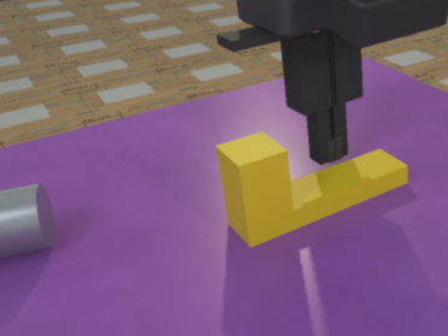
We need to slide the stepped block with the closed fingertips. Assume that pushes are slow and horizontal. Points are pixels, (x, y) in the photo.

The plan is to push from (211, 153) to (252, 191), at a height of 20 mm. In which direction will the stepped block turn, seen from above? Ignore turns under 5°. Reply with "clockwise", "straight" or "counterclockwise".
counterclockwise
